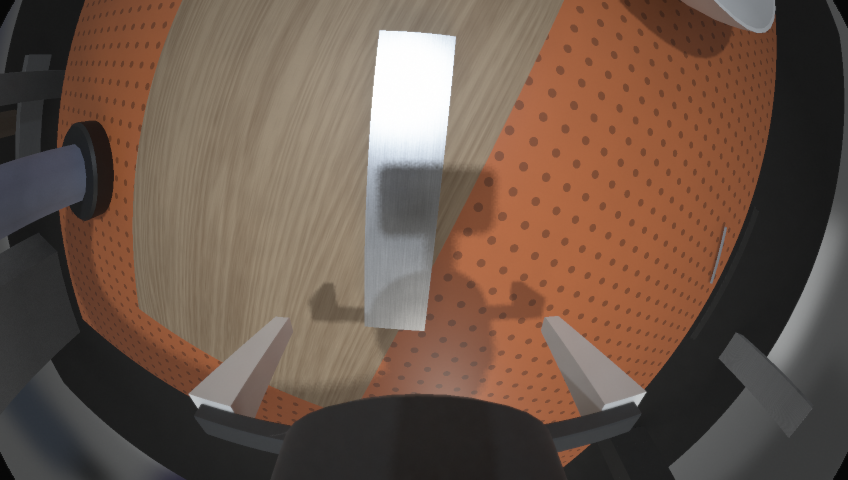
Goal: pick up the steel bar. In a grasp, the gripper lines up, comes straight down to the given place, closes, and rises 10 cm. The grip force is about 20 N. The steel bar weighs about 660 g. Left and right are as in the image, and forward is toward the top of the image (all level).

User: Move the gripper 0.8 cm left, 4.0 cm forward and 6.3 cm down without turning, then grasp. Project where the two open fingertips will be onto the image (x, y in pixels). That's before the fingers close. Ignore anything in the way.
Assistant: (309, 195) and (496, 194)

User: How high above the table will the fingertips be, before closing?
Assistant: 0.4 cm

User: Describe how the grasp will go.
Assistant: It's held firmly, and lifts cleanly.
